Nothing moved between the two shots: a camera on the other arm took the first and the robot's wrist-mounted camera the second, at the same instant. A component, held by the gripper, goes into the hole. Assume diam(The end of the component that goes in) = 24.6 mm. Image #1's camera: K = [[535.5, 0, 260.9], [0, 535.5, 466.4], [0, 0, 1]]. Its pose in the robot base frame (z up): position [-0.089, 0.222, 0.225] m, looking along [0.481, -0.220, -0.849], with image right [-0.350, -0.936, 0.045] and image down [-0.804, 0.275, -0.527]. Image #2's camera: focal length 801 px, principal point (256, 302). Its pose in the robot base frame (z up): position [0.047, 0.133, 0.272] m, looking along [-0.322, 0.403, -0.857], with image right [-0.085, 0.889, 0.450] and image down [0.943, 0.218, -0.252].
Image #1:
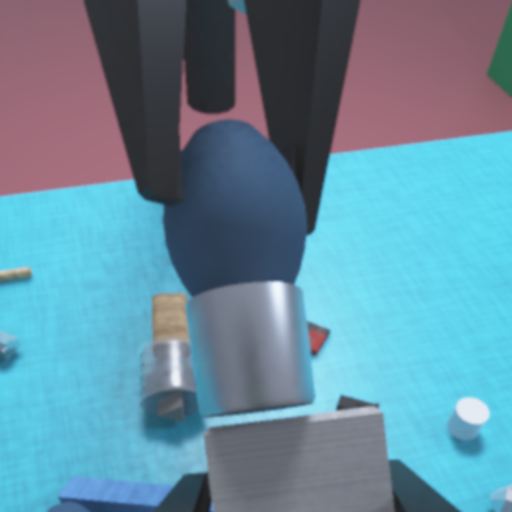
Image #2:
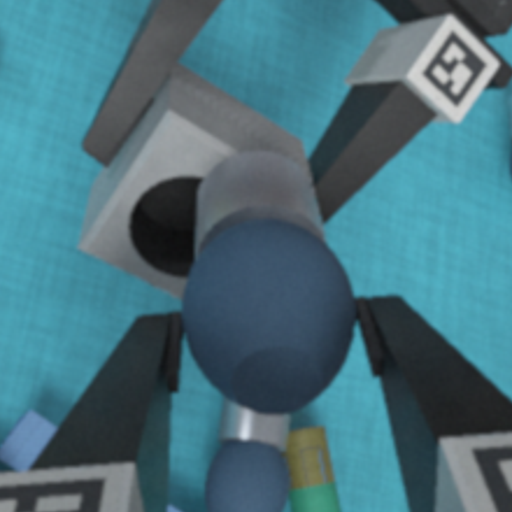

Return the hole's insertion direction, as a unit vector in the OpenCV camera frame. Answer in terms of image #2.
[-0.06, -0.59, 0.80]

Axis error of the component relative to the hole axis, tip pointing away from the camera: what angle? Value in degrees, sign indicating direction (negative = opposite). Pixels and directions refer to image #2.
0

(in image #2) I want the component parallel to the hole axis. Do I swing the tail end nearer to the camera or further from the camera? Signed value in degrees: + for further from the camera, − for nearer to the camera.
0

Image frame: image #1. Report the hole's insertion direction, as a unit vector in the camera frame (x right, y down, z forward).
[0.12, 0.99, 0.06]

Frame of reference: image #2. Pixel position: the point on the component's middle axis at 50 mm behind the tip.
(274, 358)

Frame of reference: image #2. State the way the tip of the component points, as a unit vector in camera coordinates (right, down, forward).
[-0.06, -0.59, 0.80]

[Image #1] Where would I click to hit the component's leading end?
(258, 410)

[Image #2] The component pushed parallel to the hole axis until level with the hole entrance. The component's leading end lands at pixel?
(255, 197)

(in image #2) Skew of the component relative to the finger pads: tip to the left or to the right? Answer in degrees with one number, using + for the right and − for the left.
-1

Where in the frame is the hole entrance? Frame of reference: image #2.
(188, 229)

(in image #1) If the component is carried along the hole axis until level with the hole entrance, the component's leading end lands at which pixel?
(259, 421)

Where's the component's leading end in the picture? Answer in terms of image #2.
(255, 202)

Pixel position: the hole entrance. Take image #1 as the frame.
(287, 419)

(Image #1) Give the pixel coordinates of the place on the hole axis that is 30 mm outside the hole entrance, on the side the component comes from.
(271, 291)

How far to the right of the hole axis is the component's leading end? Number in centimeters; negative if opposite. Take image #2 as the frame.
1.43

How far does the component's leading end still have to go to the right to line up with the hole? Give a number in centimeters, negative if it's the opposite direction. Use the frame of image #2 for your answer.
-1.43

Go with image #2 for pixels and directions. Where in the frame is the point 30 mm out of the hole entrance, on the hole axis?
(187, 313)

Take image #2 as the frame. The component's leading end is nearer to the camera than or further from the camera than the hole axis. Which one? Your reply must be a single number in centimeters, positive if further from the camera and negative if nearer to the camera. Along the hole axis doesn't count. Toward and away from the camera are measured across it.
-0.71

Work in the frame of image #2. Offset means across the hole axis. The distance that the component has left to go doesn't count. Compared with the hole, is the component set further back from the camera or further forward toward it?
Further forward

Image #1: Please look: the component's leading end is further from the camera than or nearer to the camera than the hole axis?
nearer
